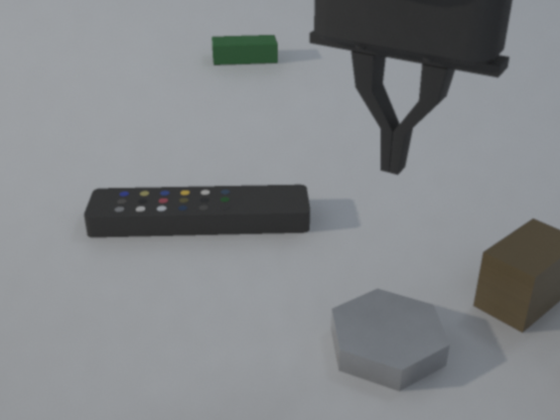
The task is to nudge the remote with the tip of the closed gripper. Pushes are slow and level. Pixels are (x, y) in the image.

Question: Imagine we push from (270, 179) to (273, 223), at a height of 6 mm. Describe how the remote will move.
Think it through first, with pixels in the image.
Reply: In the image, it goes mostly down.
The center of mass is at (200, 210).
The push's line passes right of the center of mass.
Pushing down, right of the center of mass, turns it clockwise.
Answer: It slides, and turns clockwise by about 25° (seen from above).
